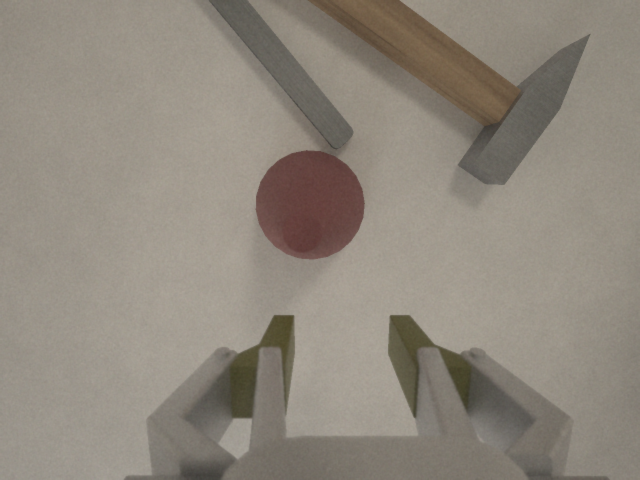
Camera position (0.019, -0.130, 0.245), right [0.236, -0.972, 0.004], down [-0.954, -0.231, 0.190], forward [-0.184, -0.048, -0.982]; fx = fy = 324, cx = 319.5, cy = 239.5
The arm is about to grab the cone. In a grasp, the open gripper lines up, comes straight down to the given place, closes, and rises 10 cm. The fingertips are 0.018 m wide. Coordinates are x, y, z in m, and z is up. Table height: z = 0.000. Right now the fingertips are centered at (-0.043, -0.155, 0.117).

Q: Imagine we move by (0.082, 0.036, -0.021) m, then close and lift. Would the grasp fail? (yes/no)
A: yes

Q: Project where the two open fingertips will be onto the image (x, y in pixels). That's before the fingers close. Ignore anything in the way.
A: (260, 125) and (351, 125)

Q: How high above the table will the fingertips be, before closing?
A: 0.096 m

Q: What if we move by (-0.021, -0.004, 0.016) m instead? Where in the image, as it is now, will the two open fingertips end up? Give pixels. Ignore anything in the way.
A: (290, 404) and (393, 404)

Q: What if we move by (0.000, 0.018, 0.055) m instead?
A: (211, 421) and (366, 421)

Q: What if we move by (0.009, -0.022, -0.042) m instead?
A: (342, 291) and (415, 292)

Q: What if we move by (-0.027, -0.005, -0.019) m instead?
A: (294, 368) and (374, 368)
